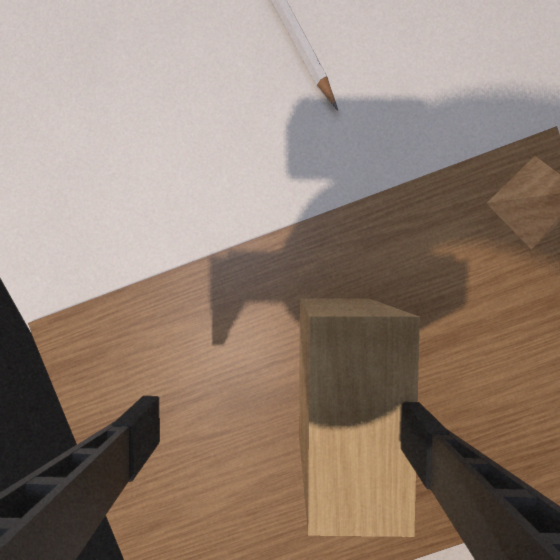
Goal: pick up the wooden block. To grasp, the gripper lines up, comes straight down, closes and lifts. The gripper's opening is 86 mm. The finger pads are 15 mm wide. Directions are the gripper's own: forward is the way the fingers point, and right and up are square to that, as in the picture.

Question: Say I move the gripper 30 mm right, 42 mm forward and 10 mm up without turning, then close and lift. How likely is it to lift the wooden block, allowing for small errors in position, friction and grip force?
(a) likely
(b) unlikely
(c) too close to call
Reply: a
